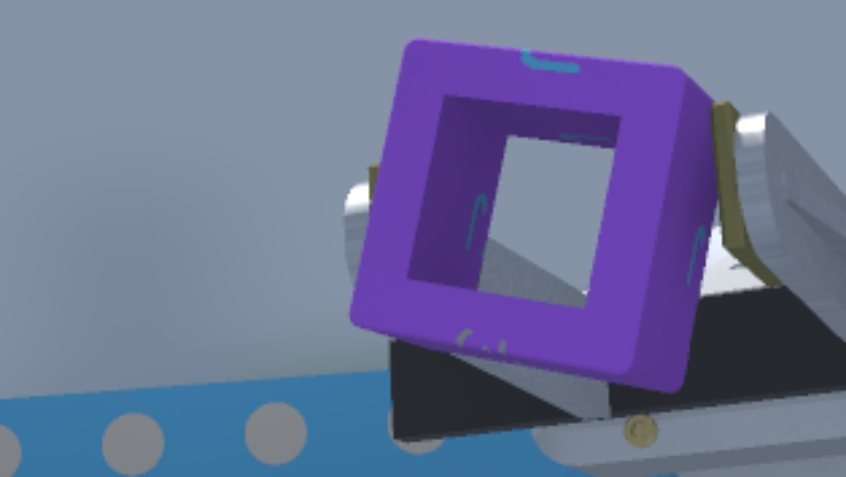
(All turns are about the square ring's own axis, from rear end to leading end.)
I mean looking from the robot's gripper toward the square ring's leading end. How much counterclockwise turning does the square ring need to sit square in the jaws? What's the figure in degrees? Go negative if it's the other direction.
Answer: -17

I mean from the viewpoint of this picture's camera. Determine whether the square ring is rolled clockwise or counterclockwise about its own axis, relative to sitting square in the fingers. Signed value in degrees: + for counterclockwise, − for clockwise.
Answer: -17
